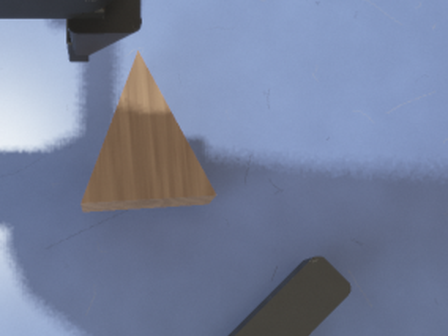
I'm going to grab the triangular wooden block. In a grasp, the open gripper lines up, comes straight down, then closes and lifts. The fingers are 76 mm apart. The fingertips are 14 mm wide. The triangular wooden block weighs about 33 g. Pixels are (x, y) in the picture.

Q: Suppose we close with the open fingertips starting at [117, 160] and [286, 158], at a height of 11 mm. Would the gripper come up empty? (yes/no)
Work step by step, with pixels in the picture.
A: Way in: a finger hits the triangular wooden block at [104, 170].
Answer: yes
